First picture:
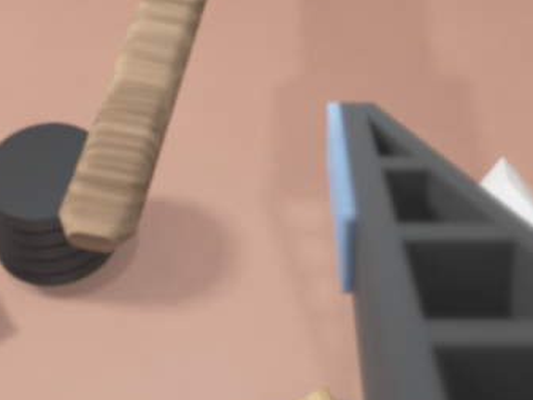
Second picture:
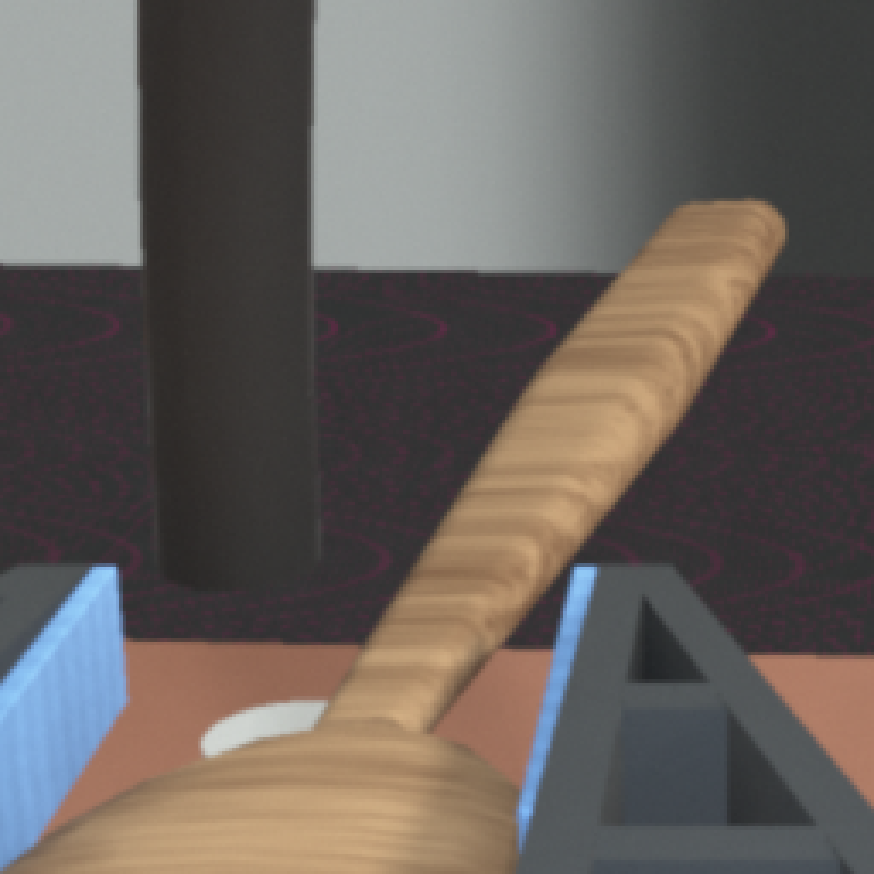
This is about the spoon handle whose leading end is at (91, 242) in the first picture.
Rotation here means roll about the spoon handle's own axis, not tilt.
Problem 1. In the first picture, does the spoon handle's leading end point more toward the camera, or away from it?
toward

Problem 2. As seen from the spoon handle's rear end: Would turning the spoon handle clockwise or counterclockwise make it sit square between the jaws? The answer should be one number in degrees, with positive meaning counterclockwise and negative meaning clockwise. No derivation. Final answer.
-4.8

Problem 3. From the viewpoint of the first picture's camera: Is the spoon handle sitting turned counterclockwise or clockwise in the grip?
clockwise
